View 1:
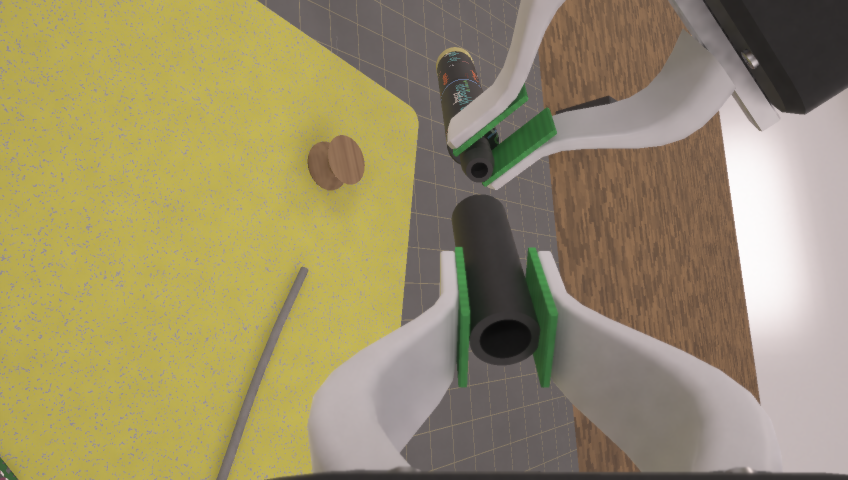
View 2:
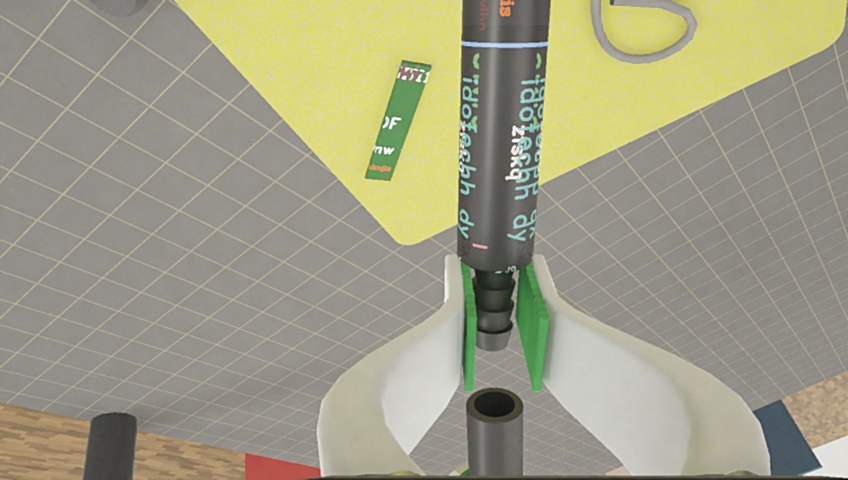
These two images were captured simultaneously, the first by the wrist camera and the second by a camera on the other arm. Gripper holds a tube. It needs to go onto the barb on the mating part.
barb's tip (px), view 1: (479, 170)
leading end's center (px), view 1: (478, 217)
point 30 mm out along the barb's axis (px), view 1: (491, 221)
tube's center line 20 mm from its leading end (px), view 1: (488, 263)
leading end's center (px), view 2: (494, 404)
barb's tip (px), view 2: (490, 342)
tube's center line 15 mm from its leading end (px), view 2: (495, 453)
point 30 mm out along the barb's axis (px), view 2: (485, 451)
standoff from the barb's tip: 20 mm
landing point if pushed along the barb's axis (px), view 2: (497, 332)
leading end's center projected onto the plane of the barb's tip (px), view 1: (472, 185)

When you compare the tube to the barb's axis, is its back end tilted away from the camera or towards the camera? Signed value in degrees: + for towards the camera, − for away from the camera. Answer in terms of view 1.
-4

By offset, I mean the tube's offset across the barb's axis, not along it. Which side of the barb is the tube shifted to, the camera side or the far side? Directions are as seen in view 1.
The far side, 4 mm.

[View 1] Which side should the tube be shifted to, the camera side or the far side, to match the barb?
The camera side, 4 mm.

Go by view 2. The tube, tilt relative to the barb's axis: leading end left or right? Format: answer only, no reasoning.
left

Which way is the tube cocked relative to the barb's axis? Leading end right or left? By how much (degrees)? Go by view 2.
3° left
